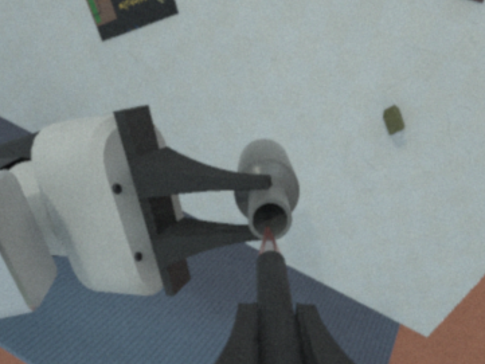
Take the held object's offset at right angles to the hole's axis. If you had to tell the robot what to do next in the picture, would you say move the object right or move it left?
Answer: I'd say move it right.
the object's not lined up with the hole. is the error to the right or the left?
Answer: to the left
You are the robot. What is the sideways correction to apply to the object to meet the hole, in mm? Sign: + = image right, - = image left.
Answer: +1 mm
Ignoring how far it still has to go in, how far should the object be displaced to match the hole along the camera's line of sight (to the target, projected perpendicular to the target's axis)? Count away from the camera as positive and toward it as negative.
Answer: -4 mm
